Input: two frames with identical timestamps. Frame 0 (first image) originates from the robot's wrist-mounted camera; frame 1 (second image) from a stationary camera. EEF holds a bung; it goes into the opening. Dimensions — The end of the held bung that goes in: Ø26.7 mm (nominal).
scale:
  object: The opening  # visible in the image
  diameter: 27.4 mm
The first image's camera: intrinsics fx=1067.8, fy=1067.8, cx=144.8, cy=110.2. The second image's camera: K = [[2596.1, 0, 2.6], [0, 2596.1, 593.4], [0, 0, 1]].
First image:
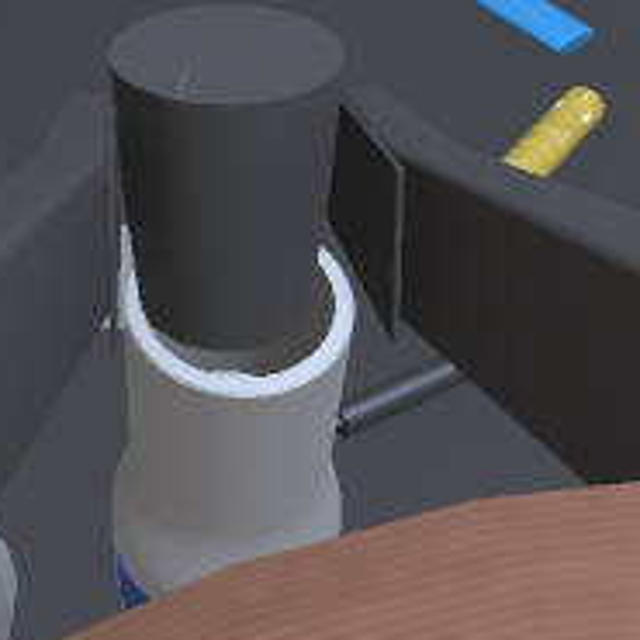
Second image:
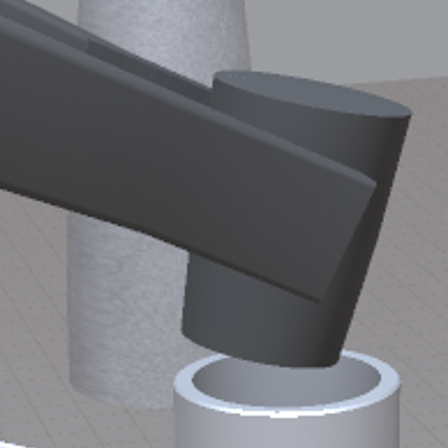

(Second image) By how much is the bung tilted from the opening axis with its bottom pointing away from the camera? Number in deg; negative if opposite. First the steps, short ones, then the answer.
If it were straight, the bung would be seen about 73° from end-on
It's seen about 77° from end-on
Its rear end leans 77 - 73 = 4° away from the camera, so its bottom points toward the camera
=> -4
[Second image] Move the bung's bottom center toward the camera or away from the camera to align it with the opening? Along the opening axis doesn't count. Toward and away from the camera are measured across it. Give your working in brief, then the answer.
The second image: bottom at (259, 344), opening at (286, 378)
The first image: bottom at (224, 294), opening at (238, 297)
Let g be the gap along the axis, d the offset away from the second image's camera, and s the offset to the right in the second image
s ≈ -3.8 mm
In the second image it looks 4.9 mm out along the axis: 0.95 g + 0.3 d = 4.9
In the first image it looks -1.9 mm across the axis (right is positive): -0.99 d + 0.13 s = -1.9
Solving: g = 4.7 mm, d = 1.4 mm
=> Toward
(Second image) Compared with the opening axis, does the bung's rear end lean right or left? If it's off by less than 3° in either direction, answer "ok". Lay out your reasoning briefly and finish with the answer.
Bottom at (259, 344)
30 mm back along its center line: (302, 140)
If it were straight, that would be at (258, 139)
The difference has a component of 44.6 px right
At about 7.13 px/mm, that's 44.6 / 7.13 = 6.3 mm
Its rear end leans asin(6.3 / 30) = 12° that way, so its bottom points left
=> Right
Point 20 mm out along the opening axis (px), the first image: (244, 197)
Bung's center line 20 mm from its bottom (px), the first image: (225, 169)
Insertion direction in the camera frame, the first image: [0.02, 0.76, 0.65]
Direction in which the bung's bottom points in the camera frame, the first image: [0.03, 0.88, 0.47]
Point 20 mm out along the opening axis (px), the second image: (285, 243)
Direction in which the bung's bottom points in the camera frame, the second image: [-0.17, 0.93, 0.33]
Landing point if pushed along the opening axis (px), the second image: (259, 375)
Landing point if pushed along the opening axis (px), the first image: (223, 316)
